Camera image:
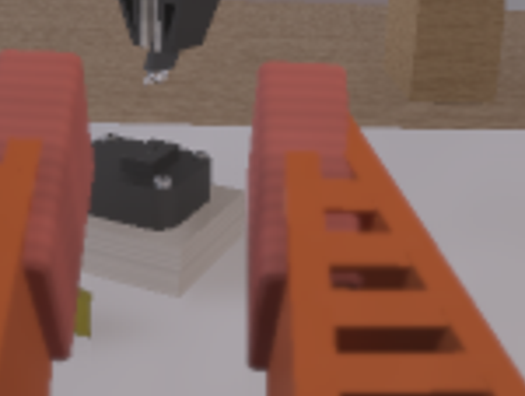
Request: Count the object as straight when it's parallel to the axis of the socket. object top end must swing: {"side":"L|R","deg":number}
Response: {"side":"L","deg":16}
